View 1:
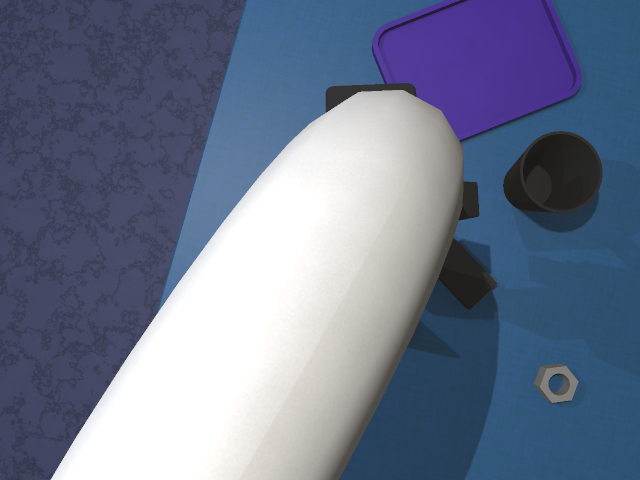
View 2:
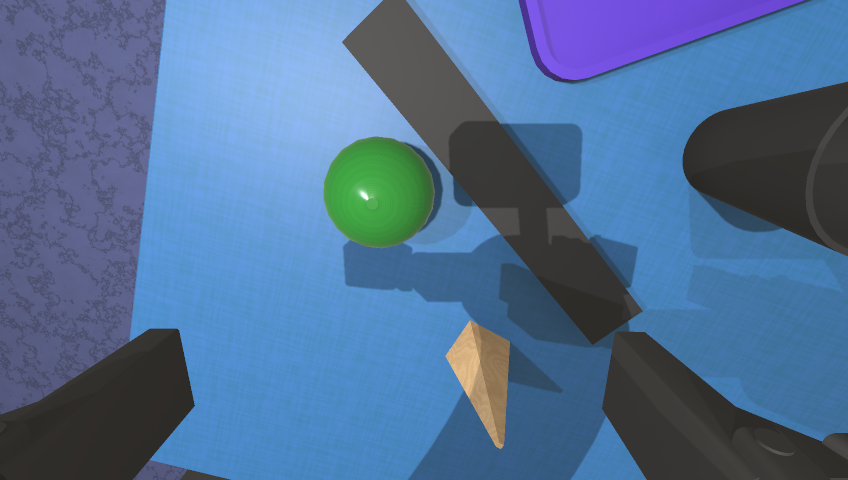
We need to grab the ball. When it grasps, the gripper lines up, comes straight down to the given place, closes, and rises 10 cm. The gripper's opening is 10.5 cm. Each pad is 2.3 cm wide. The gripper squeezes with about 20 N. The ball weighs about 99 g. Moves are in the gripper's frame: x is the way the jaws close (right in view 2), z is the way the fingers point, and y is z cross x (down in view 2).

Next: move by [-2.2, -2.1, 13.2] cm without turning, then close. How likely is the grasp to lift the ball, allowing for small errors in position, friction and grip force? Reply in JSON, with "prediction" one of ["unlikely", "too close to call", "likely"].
{"prediction": "too close to call"}

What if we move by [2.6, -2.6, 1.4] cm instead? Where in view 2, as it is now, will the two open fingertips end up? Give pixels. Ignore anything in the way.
[299, 252] and [697, 254]

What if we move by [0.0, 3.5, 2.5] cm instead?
[251, 411] and [558, 414]

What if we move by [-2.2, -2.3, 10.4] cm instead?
[263, 200] and [473, 201]

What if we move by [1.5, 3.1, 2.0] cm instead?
[287, 414] and [611, 417]
